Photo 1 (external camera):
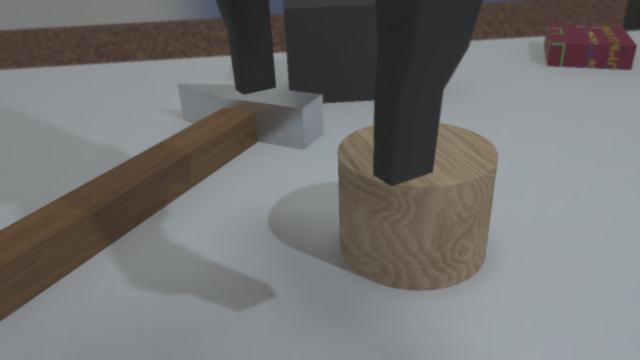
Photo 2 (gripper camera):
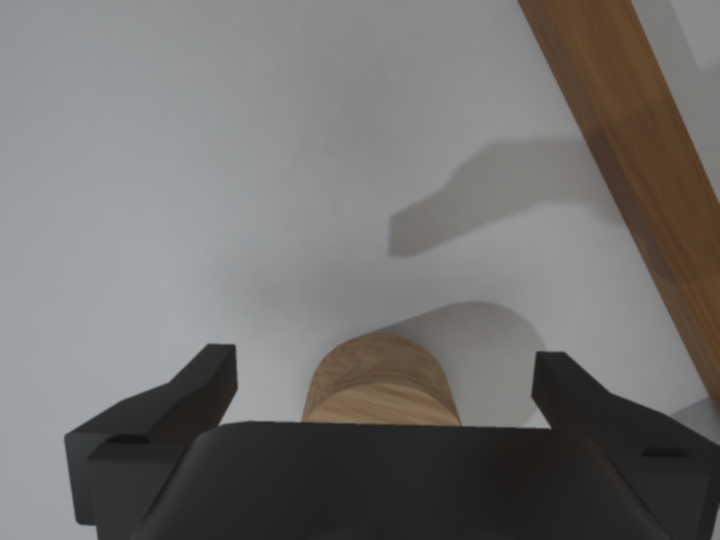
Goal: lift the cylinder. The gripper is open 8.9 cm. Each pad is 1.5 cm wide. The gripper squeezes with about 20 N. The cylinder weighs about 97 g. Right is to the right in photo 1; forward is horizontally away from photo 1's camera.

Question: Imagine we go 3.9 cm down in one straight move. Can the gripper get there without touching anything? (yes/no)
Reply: yes
